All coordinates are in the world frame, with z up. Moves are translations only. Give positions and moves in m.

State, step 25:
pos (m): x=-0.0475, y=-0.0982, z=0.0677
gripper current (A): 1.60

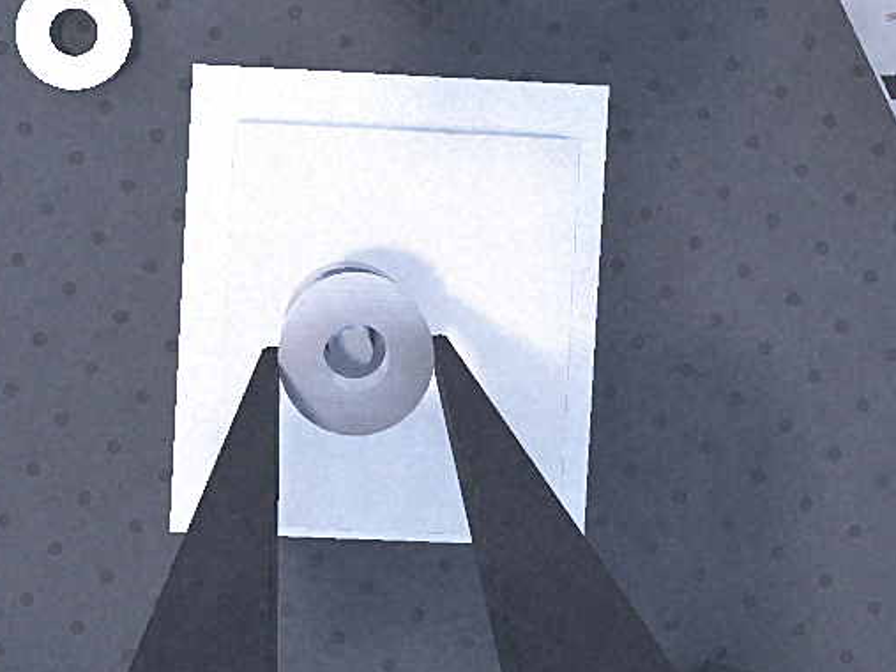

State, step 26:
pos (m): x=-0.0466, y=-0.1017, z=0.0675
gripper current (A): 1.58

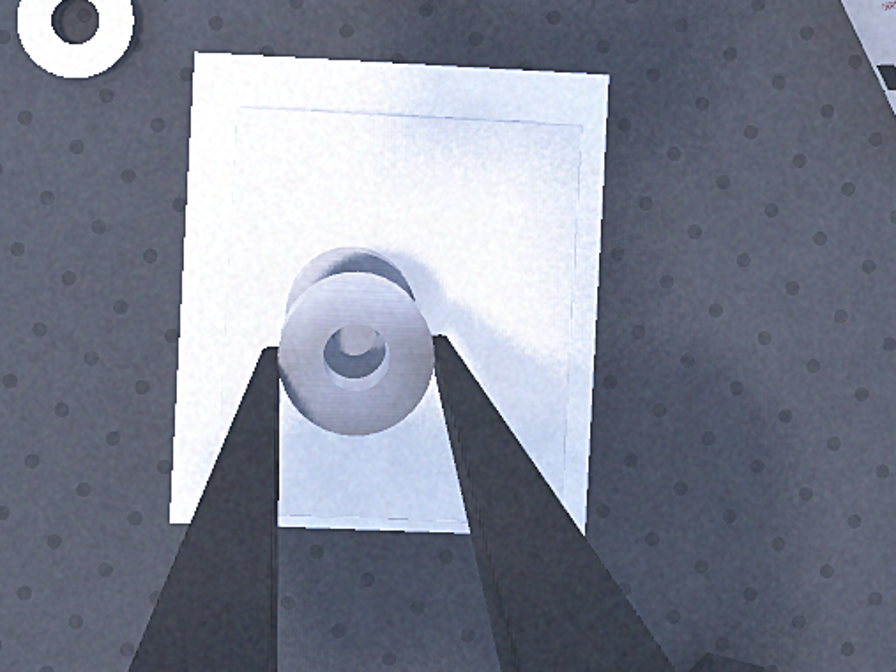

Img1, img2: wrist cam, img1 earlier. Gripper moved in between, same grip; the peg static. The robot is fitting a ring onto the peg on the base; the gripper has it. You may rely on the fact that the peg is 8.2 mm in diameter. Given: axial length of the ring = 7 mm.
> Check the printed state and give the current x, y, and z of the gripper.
x=-0.0466, y=-0.1017, z=0.0675

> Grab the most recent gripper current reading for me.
1.58 A

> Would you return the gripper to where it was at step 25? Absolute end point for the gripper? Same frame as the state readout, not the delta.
x=-0.0475, y=-0.0982, z=0.0677

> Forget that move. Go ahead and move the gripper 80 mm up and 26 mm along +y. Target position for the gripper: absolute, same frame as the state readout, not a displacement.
x=-0.0466, y=-0.0757, z=0.1475
